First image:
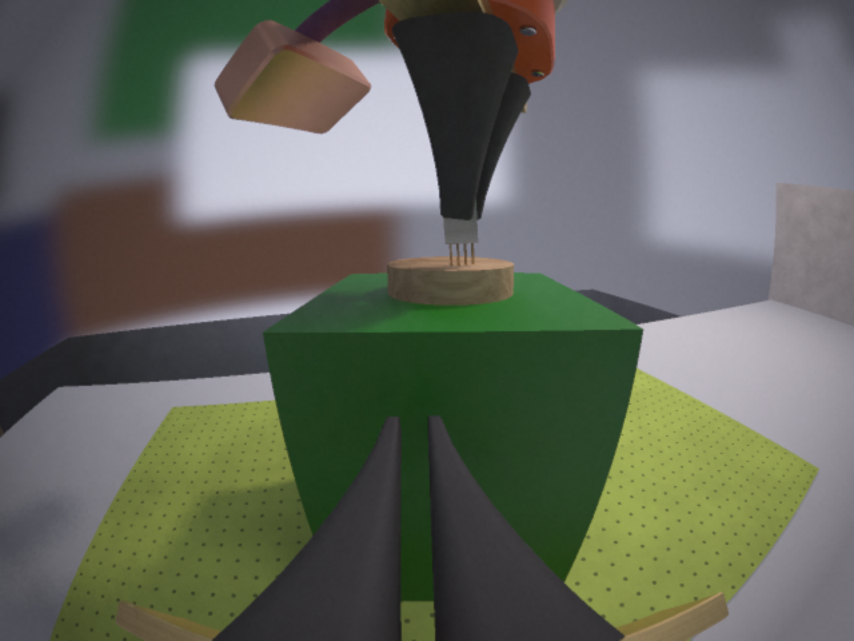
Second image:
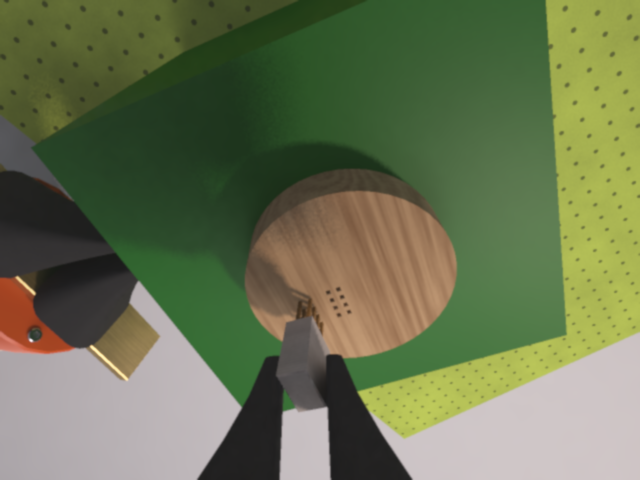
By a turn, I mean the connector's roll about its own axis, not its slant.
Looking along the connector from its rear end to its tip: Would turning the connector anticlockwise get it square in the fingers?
no
